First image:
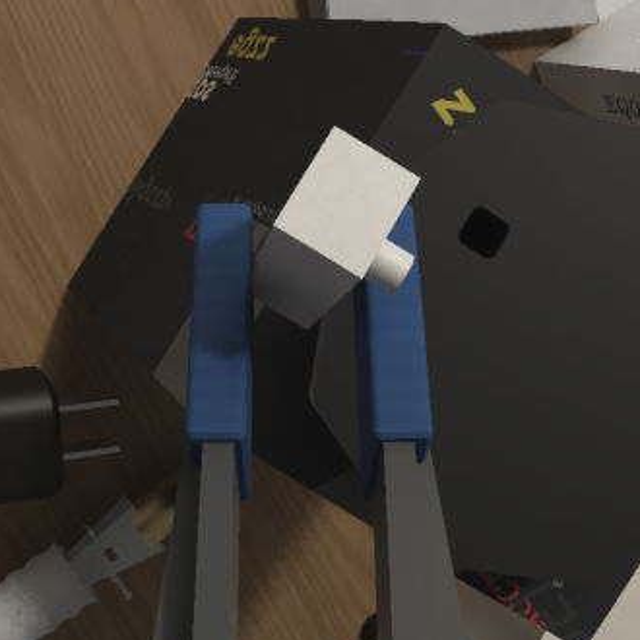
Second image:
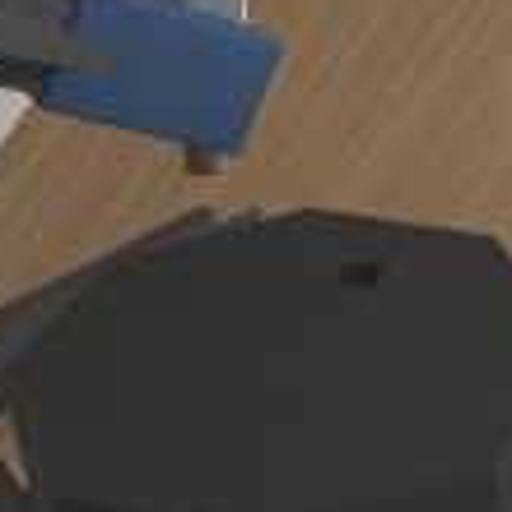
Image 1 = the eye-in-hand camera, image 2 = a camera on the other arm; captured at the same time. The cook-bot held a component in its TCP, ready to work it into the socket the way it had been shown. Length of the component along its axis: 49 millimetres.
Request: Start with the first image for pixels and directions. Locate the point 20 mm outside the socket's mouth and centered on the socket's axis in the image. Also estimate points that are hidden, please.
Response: (514, 220)

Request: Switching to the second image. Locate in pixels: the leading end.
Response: (202, 165)

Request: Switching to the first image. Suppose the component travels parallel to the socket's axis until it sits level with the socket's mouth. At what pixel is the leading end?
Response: (288, 289)

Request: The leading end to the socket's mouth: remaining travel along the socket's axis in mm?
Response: 7.4 mm

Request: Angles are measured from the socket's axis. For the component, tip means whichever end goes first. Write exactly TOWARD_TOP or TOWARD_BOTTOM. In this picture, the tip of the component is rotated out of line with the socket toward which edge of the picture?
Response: TOWARD_BOTTOM

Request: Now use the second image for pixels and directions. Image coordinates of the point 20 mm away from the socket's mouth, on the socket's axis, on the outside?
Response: (339, 148)

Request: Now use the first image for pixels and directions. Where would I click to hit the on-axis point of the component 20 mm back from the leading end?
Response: (307, 260)

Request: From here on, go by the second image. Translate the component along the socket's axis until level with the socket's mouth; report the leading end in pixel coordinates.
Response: (211, 210)

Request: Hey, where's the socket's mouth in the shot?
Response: (357, 274)

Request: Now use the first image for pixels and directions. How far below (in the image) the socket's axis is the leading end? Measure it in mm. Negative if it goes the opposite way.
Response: 8.2

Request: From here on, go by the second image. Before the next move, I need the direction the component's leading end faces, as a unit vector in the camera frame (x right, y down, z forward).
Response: [-0.14, 0.79, 0.59]

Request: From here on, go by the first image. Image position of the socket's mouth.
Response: (483, 233)

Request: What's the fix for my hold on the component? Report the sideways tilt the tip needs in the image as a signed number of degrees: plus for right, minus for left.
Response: 6°

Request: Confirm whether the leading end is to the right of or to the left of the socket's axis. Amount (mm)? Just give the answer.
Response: 28.5 mm left

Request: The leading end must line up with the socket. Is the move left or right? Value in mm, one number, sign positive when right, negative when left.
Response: 28.5

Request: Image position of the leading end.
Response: (288, 287)

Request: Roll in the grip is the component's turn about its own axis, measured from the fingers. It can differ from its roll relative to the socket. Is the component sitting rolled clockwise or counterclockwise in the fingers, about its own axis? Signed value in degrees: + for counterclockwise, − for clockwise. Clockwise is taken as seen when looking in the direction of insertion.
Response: -31

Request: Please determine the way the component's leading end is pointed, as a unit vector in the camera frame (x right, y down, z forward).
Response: [-0.11, 0.14, 0.98]

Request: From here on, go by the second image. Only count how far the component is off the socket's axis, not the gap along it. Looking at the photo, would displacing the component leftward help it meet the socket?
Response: No
